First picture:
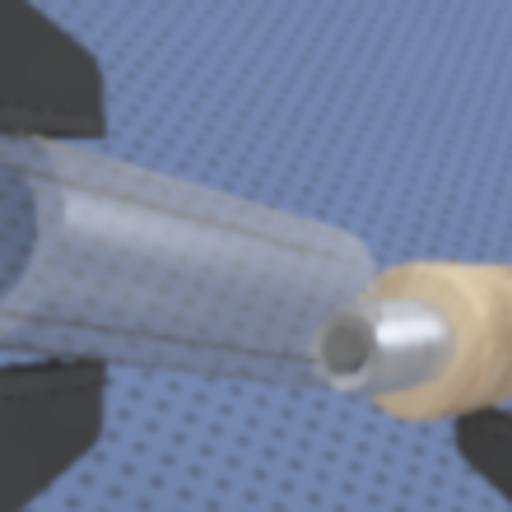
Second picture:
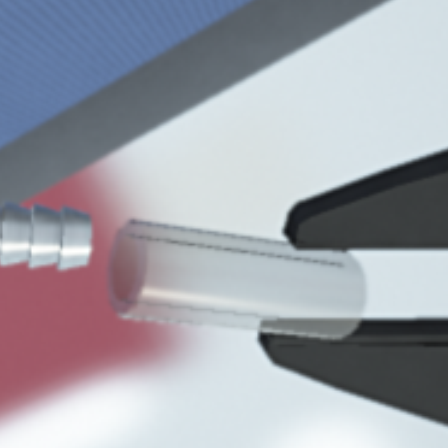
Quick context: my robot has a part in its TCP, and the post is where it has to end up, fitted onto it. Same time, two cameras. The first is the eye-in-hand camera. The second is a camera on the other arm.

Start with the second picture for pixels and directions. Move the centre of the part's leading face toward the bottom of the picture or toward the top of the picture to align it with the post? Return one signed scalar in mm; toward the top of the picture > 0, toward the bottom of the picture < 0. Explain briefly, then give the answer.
Leading end at [124, 267], post at [87, 239]
Gap along the axis ≈ 5.0 mm
Pushed straight on, it lands at [84, 265]
Its miss has a component of 26.1 px toward the bottom of the picture
Scale that way ≈ 8.15 px/mm
Offset = 26.1 / 8.15 = 3.2 mm
=> 3.2

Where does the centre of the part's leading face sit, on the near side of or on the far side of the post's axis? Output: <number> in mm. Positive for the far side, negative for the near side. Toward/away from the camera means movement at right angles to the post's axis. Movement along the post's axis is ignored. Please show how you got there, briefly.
The second picture: leading end at [124, 267], post at [87, 239]
The first picture: leading end at [316, 307], post at [344, 351]
Let g be the gap along the axis, d the offset away from the second picture's camera, and s the offset downward in the second picture
s ≈ 3.2 mm
In the second picture it looks 4.8 mm out along the axis: 0.99 g - 0.13 d = 4.8
In the first picture it looks 1.7 mm out along the axis: 0.45 g + 0.72 d - 0.53 s = 1.7
Solving: g = 5.1 mm, d = 1.6 mm
=> 1.6

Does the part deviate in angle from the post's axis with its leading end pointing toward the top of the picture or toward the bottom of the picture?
Up

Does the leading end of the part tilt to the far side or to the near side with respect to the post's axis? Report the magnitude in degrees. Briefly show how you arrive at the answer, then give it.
Leading end at [124, 267]
30 mm back along its center line: [329, 293]
If it were straight, that would be at [358, 284]
The difference has a component of 24.1 px to the far side
At about 3.9 px/mm, that's 24.1 / 3.9 = 6.2 mm
Its tail end leans asin(6.2 / 30) = 12° that way, so its leading end points to the near side
=> Near side, 12°

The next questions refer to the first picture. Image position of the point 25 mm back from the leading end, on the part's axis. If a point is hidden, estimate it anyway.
[64, 253]

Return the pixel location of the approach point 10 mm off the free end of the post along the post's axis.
[282, 358]

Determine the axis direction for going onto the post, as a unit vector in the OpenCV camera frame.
[0.35, 0.03, 0.94]

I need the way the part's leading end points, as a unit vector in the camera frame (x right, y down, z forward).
[0.48, 0.18, 0.86]

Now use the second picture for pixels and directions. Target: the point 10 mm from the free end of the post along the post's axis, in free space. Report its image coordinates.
[168, 244]

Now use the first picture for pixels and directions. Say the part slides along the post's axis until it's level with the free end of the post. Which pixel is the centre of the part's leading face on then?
[346, 305]

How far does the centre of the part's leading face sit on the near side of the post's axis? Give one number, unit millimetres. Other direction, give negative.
0.5
